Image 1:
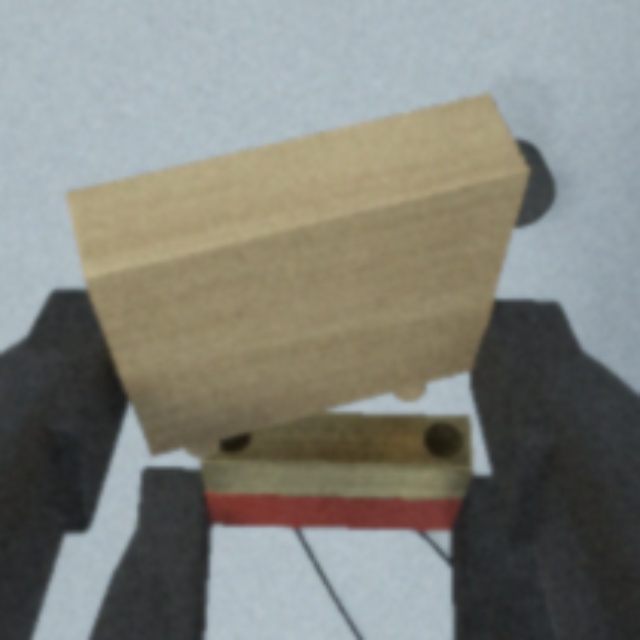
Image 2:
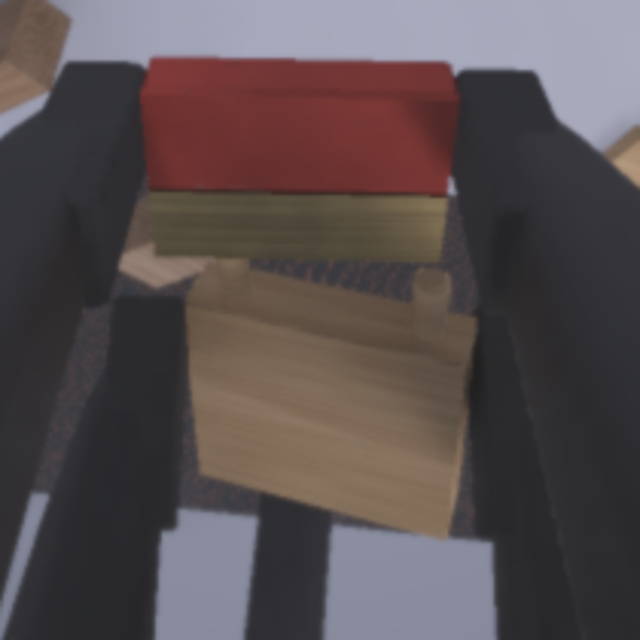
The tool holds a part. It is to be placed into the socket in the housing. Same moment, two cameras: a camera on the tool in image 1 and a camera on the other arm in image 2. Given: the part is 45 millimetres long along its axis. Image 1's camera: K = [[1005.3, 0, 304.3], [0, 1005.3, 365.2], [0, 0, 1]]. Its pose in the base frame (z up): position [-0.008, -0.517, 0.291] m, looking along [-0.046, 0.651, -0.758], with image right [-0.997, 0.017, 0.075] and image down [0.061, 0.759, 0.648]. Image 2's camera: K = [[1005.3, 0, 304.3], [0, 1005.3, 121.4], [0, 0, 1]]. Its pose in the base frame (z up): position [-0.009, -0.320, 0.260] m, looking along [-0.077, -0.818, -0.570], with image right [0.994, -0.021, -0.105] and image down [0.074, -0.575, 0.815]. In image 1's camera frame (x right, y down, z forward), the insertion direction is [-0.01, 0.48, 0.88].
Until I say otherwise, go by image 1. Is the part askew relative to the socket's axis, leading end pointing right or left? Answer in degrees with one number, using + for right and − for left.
2
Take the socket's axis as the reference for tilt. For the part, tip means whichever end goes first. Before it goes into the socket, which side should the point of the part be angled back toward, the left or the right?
It should be angled back toward the left.
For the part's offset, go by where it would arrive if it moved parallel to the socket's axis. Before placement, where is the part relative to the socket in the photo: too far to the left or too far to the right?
It's too far to the left.
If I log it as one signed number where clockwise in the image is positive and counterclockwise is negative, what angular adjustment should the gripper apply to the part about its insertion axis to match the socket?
17°
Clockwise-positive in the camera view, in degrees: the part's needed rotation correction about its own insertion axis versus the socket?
17°
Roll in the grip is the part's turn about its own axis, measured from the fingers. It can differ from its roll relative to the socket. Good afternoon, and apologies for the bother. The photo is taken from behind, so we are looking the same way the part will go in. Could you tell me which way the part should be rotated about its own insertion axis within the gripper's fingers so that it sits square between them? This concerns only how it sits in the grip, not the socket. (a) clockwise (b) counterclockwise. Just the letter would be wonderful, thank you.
a
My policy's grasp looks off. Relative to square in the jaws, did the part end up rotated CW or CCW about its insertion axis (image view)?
CCW
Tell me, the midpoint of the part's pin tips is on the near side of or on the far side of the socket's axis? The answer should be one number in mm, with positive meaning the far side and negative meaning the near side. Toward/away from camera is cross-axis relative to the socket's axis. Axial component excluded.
1.1
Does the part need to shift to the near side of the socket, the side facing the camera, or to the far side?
near
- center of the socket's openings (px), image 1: (337, 437)
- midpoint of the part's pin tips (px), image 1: (306, 415)
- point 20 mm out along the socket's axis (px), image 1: (345, 360)
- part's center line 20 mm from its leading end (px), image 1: (303, 333)
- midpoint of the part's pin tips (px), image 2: (329, 255)
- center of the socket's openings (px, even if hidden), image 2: (297, 241)
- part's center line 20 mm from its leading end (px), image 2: (328, 366)
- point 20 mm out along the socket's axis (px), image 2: (295, 355)
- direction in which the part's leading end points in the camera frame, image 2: [-0.01, -0.83, -0.56]
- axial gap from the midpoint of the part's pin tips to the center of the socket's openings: 3.4 mm
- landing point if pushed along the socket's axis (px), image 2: (330, 235)
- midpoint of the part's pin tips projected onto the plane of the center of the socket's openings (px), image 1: (305, 427)
